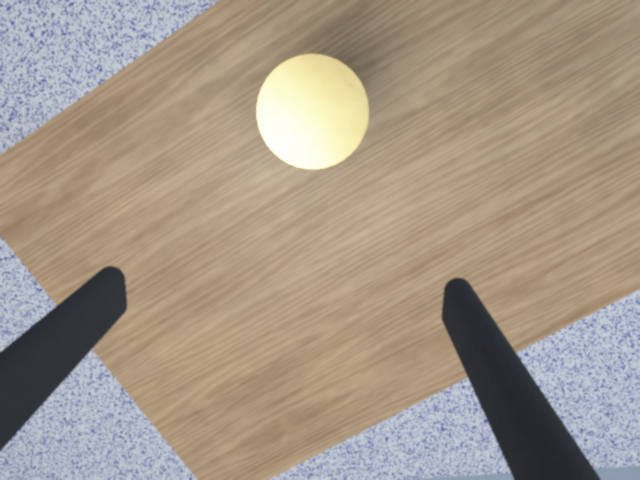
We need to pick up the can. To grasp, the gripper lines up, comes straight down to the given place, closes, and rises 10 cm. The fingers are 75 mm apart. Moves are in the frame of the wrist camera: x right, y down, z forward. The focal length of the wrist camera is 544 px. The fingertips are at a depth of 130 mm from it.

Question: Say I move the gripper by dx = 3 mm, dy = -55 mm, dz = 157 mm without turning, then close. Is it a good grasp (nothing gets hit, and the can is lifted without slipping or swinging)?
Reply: No.
